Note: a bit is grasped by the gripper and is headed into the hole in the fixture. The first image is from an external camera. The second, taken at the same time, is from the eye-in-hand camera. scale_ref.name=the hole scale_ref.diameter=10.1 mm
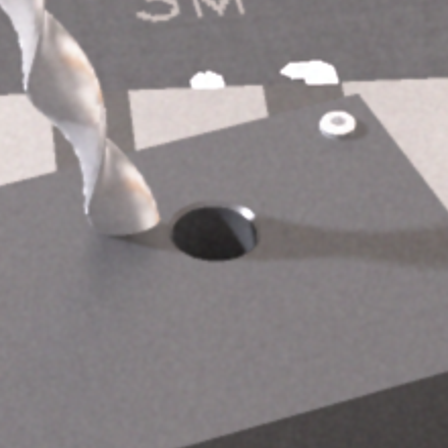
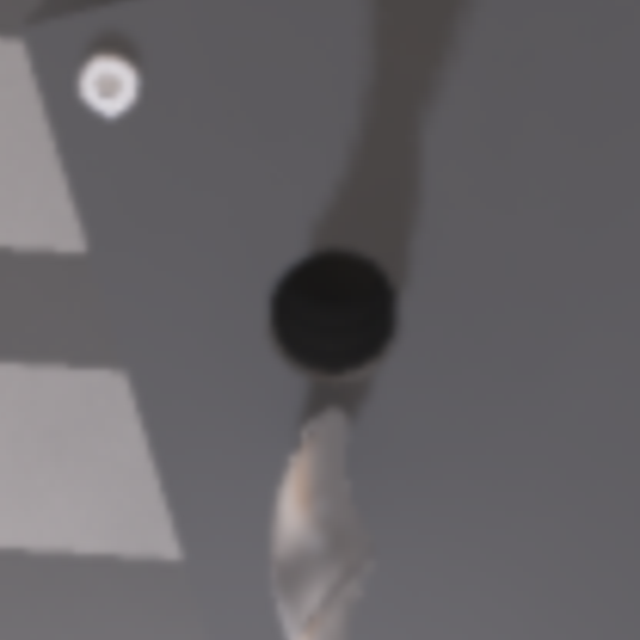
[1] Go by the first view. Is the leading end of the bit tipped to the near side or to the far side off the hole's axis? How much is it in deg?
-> far side, 5°

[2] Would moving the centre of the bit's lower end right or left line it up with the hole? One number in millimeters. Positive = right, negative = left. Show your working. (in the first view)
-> Leading end at (127, 223), hole at (214, 230)
Gap along the axis ≈ 1.5 mm
Pushed straight in, it lands at (127, 233)
Its miss has a component of 87.1 px left
Scale that way ≈ 8.47 px/mm
Offset = 87.1 / 8.47 = 10.3 mm
Answer: 10.3

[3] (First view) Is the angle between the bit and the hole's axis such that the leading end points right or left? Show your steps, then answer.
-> Leading end at (127, 223)
30 mm back along its center line: (39, 41)
If it were straight, that would be at (132, 17)
The difference has a component of 91.6 px left
At about 9.01 px/mm, that's 91.6 / 9.01 = 10.2 mm
Its tail end leans asin(10.2 / 30) = 20° that way, so its leading end points right
Answer: right
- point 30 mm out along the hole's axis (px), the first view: (224, 25)
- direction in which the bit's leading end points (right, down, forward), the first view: [0.35, 0.63, 0.70]
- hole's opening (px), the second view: (333, 316)
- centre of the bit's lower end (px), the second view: (321, 445)
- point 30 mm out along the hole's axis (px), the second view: (331, 447)
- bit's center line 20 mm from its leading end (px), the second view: (323, 622)
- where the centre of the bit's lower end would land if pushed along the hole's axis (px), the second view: (321, 439)
